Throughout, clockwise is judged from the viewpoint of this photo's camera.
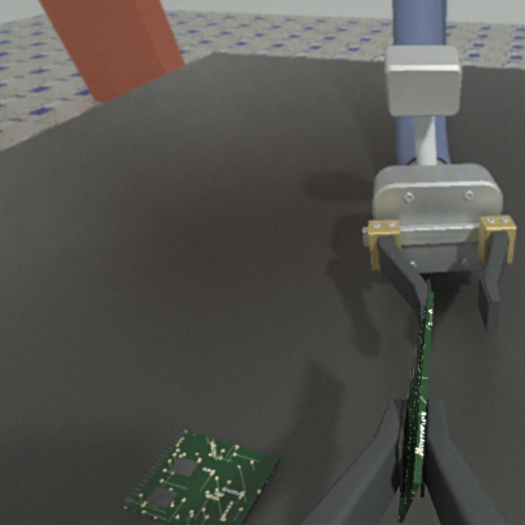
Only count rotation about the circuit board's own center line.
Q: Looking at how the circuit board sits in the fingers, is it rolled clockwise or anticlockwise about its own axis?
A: Clockwise
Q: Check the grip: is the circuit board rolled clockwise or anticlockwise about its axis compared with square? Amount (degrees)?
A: Clockwise, 10 deg
